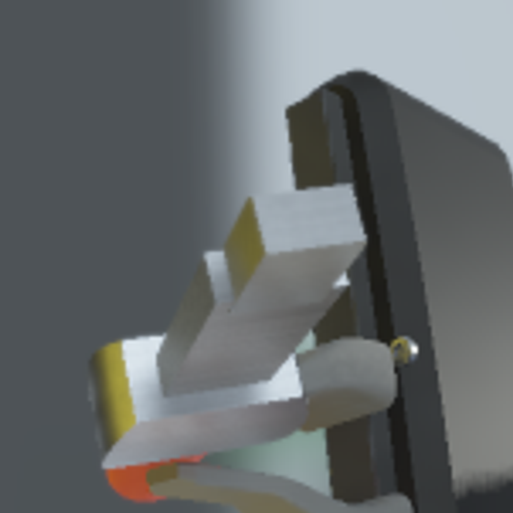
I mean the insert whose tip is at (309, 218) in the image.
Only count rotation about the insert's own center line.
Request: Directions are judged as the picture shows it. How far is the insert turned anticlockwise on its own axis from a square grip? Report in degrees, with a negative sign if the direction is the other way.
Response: 7
